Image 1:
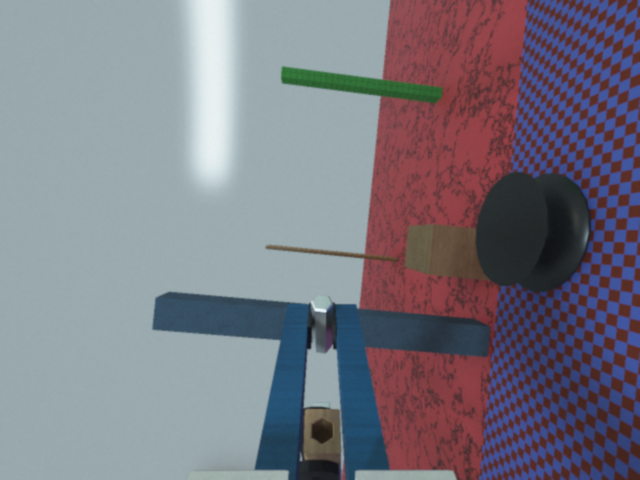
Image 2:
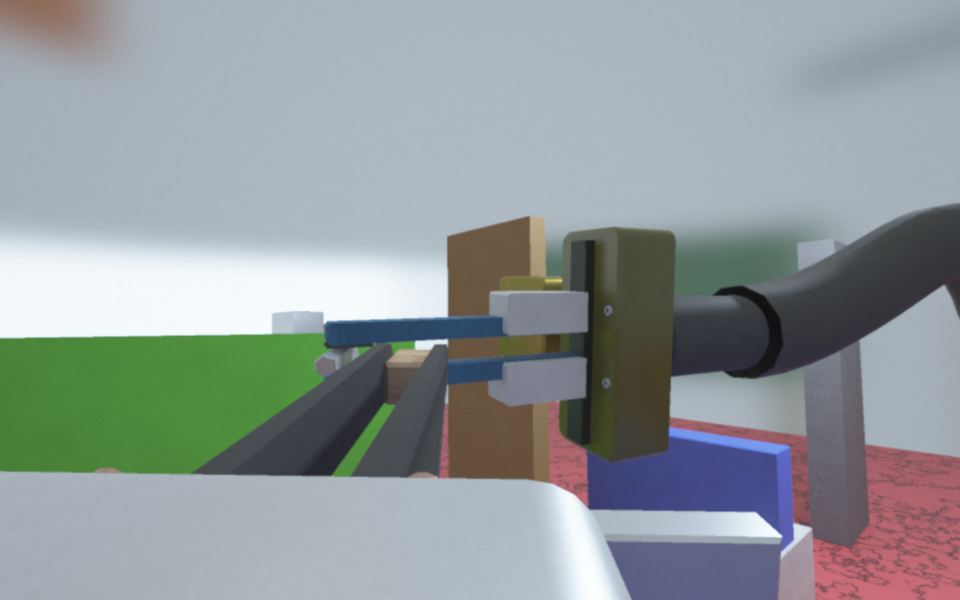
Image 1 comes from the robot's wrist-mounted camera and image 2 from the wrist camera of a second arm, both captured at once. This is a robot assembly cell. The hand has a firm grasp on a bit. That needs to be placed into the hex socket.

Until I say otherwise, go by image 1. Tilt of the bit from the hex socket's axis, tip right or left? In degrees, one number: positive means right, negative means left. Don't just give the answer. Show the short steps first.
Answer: Tip at [322, 345]
30 mm back along its center line: [322, 304]
If it were straight, that would be at [320, 304]
The difference has a component of 1.2 px right
At about 2.62 px/mm, that's 1.2 / 2.62 = 0.5 mm
Its back end leans asin(0.5 / 30) = 1° that way, so its tip points left
So: -1
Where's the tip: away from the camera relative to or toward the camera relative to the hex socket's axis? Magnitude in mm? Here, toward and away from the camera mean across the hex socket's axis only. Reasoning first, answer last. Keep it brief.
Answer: Image 1: tip at [322, 345], hex socket at [322, 430]
Image 2: tip at [324, 366], hex socket at [418, 368]
Let g be the gap along the axis, d the offset away from image 1's camera, and s the offset to the right in image 1
s ≈ 1.0 mm
In image 1 it looks 32.2 mm out along the axis: 0.31 g + 0.95 d - 0.01 s = 32.2
In image 2 it looks -17.2 mm out along the axis: 0.25 g - 0.49 d - 0.84 s = -17.2
Solving: g = 0.6 mm, d = 33.7 mm
So: 33.7 mm away
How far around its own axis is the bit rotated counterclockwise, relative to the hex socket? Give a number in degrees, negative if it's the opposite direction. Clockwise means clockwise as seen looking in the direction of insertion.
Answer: 21
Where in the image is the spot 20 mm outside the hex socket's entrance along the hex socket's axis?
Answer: [321, 408]
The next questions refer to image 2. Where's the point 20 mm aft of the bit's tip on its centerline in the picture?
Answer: [341, 356]
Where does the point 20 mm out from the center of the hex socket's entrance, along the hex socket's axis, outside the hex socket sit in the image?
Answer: [425, 357]
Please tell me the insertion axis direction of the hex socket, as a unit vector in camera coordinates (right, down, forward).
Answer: [-0.01, 0.07, -1.00]
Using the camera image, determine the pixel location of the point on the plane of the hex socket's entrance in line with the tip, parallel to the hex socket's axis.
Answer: [324, 366]
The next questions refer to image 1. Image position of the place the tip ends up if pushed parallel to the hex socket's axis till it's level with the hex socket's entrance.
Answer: [322, 346]
